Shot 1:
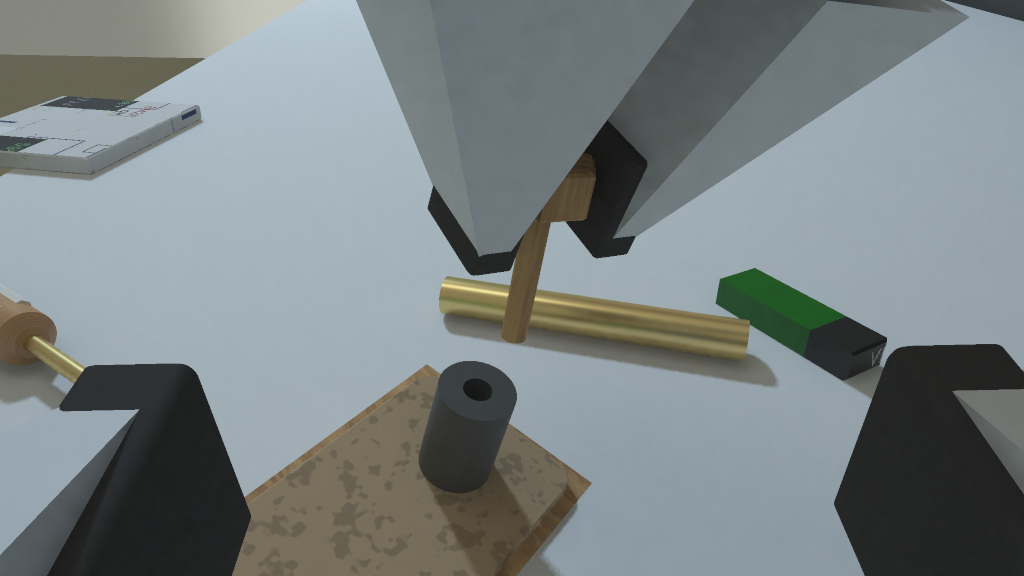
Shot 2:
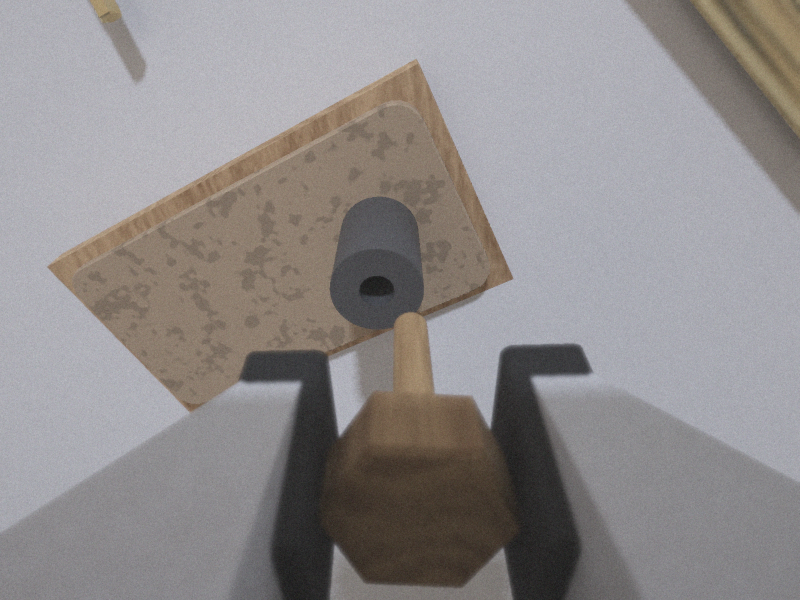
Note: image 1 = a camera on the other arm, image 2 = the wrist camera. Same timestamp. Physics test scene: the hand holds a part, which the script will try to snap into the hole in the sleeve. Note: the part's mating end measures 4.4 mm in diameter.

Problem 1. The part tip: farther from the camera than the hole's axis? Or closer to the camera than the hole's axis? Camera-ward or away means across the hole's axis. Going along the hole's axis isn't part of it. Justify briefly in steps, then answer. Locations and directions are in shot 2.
Shot 2: leading end at (410, 327), hole at (376, 291)
Shot 1: leading end at (513, 336), hole at (477, 389)
Let g be the gap along the axis, d the offset away from shot 2's camera, and s the offset to the right in shot 2
s ≈ 4.8 mm
In shot 2 it looks 4.6 mm out along the axis: 0.52 g + 0.85 d - 0.05 s = 4.6
In shot 1 it looks 10.5 mm out along the axis: 0.71 g - 0.55 d + 0.44 s = 10.5
Solving: g = 11.0 mm, d = -1.0 mm
Final answer: Closer

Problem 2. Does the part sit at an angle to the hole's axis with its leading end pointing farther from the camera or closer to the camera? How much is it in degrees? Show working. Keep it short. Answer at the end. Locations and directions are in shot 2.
If it were straight, the part would be seen about 35° from end-on
It's seen about 27° from end-on
Its back end leans 35 - 27 = 8° closer to the camera, so its leading end points farther from the camera
Final answer: 8° farther
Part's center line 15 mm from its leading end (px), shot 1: (528, 260)
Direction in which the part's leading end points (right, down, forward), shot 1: [-0.16, 0.85, 0.50]
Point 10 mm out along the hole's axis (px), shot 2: (375, 329)
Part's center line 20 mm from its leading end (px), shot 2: (415, 420)
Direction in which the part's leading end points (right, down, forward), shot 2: [0.01, -0.40, 0.92]
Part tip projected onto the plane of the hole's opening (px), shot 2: (408, 285)
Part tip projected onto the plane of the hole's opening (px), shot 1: (498, 380)
